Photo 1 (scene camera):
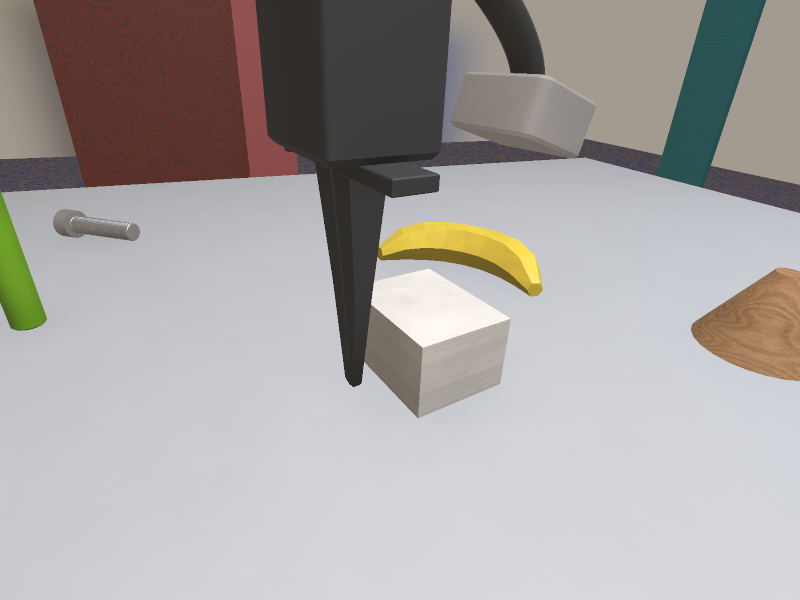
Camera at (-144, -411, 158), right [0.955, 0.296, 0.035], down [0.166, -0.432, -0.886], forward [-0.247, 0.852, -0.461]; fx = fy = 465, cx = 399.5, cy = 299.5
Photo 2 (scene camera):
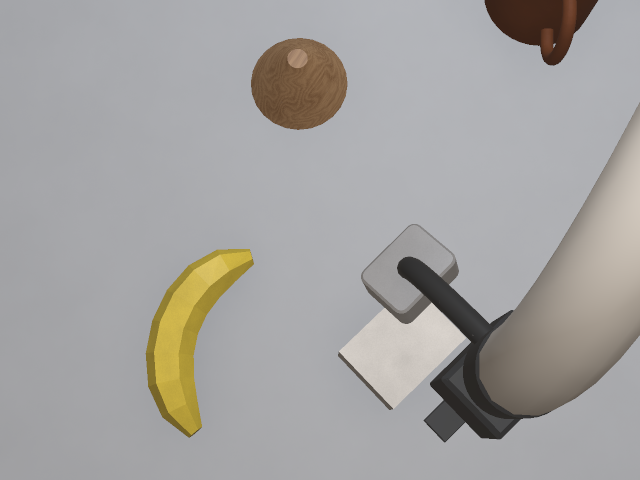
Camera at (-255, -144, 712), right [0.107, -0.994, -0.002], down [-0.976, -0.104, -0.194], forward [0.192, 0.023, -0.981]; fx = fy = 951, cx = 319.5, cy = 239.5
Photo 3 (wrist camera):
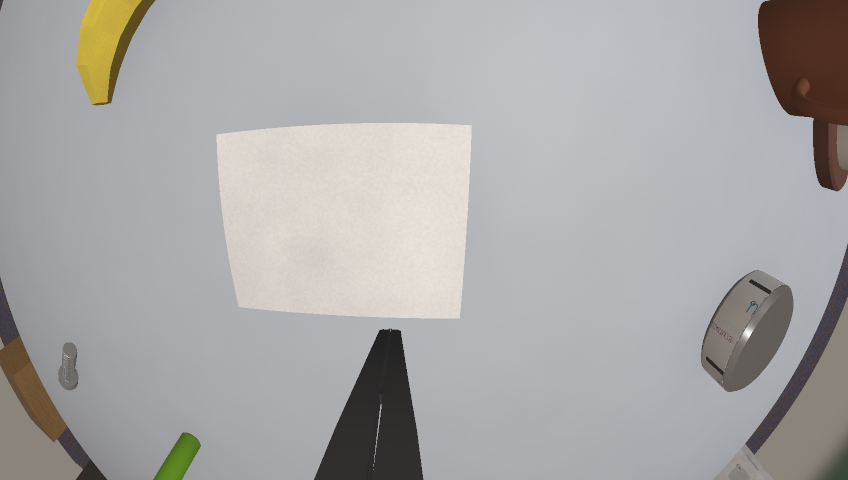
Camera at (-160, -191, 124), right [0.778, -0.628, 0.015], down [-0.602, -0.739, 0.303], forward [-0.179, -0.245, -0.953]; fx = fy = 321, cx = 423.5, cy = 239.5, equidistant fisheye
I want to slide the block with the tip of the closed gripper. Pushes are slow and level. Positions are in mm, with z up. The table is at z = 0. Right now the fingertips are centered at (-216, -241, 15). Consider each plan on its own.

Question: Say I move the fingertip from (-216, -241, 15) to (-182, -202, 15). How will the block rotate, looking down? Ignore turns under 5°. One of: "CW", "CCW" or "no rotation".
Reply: CCW

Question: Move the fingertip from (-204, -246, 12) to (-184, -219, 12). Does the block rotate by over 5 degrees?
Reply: Yes

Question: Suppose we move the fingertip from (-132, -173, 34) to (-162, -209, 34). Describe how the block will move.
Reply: It slides, and turns clockwise by about 20° (seen from above).

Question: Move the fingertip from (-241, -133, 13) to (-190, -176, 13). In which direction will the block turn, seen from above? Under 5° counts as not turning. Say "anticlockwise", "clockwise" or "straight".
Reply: clockwise

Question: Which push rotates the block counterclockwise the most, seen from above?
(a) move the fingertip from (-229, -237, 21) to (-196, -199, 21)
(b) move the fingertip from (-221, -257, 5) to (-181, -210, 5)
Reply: (b)

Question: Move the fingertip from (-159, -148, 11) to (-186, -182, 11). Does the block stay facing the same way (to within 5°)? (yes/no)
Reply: yes

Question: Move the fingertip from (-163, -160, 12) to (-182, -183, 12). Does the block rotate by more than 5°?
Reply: No

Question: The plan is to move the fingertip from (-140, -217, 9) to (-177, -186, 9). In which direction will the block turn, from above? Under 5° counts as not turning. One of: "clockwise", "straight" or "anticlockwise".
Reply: anticlockwise

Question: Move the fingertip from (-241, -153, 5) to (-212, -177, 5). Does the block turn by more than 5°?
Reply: No.

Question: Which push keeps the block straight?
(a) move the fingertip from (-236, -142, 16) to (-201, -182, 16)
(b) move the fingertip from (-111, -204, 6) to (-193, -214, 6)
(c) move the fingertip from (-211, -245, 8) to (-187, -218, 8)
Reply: (a)

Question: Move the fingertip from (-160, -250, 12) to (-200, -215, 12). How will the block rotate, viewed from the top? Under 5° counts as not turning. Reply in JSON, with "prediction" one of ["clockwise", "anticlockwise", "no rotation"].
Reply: {"prediction": "clockwise"}

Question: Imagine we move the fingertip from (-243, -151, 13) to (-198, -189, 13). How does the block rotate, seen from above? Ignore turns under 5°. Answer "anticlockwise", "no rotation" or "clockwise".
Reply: no rotation

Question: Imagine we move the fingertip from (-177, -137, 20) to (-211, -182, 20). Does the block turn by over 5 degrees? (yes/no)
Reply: yes
